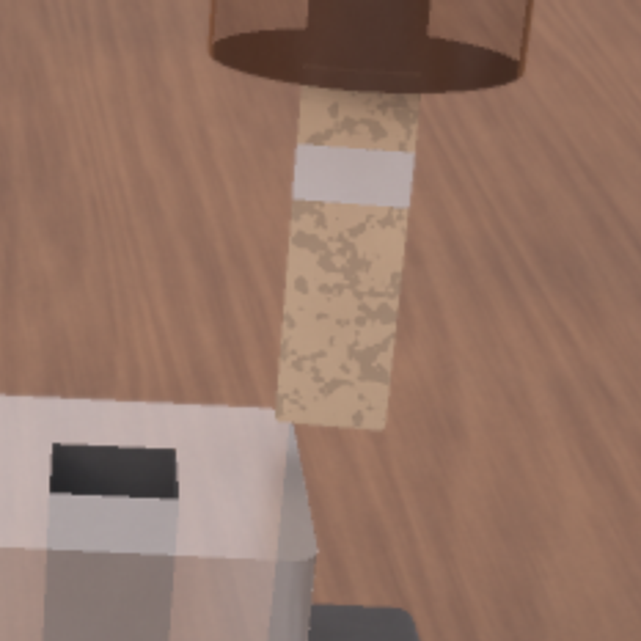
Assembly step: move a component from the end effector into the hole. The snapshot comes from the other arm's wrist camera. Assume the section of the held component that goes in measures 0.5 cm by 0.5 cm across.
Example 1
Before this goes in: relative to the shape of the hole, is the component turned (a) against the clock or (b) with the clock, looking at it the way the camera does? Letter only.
b
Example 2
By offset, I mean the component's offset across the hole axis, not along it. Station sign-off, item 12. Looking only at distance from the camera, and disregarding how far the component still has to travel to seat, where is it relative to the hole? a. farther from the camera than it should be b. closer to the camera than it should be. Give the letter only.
a
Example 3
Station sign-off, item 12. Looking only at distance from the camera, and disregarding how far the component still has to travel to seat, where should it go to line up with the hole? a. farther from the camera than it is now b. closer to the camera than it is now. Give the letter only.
b
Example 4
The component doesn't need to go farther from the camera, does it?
No, it doesn't.
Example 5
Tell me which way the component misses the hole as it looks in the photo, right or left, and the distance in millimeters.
Right, 9.7 millimeters
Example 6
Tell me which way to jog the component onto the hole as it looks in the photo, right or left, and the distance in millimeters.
Left, 9.7 millimeters
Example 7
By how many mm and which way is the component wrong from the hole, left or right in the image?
9.7 mm right
